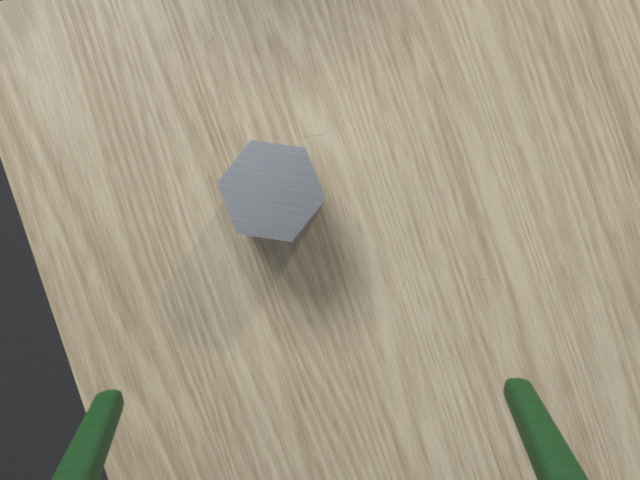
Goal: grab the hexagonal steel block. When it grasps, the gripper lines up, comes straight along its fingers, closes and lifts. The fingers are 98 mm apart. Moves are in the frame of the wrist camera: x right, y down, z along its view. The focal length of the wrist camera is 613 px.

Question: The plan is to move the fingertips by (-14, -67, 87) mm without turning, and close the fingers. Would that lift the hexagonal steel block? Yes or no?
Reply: Yes

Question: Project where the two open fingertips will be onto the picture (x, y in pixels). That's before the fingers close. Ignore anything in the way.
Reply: (157, 174) and (403, 168)

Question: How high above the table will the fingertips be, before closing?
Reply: 27 mm

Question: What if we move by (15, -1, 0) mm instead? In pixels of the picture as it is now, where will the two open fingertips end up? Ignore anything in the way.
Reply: (181, 393) and (562, 382)

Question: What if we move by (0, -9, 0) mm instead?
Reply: (123, 362) and (504, 351)

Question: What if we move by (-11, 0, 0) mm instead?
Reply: (80, 398) and (461, 387)
